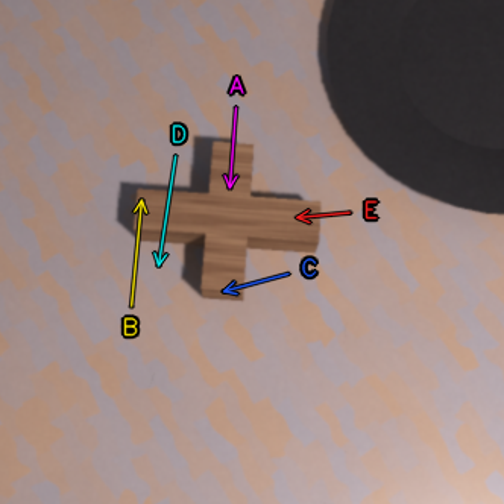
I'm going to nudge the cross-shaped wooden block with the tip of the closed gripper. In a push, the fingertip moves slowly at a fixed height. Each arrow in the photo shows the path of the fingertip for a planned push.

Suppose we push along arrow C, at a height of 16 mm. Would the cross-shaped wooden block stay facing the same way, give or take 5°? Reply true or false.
false
